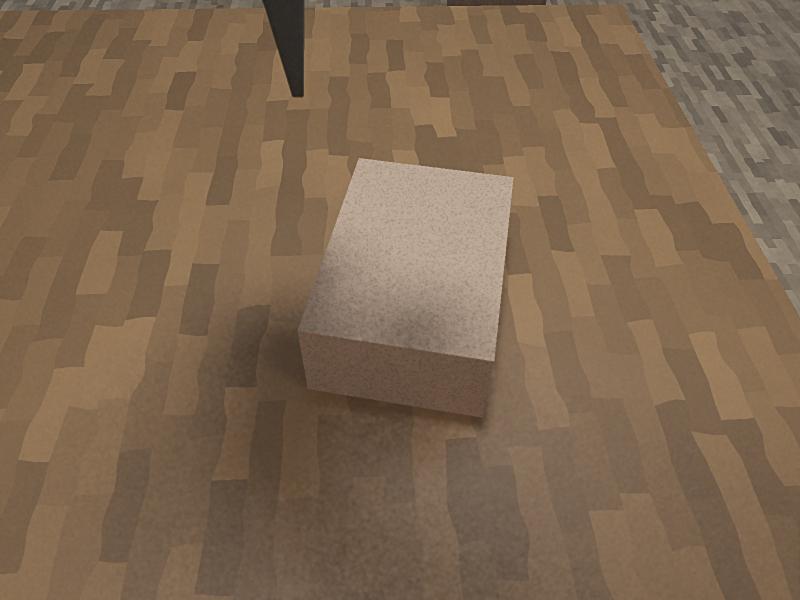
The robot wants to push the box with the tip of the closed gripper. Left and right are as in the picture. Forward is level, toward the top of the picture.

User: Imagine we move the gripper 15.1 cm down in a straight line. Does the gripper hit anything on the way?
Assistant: Yes.
